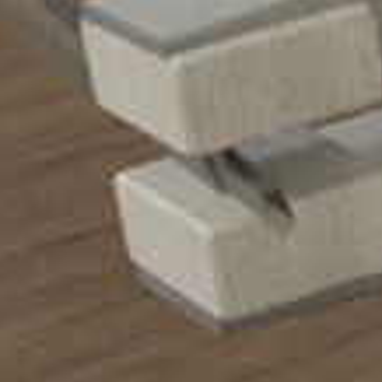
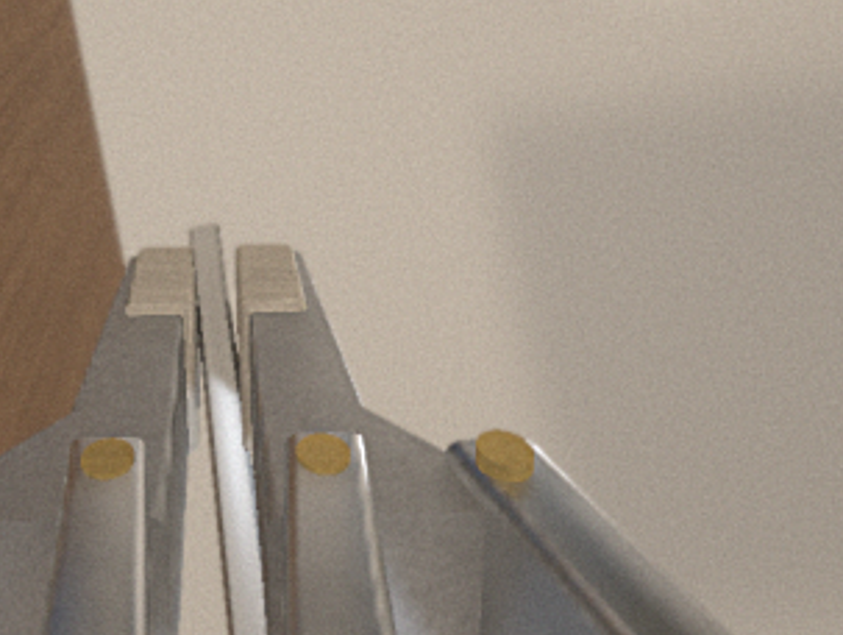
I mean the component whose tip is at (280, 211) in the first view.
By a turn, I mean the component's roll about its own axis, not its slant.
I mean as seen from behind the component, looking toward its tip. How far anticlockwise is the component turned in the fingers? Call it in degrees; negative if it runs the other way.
-17
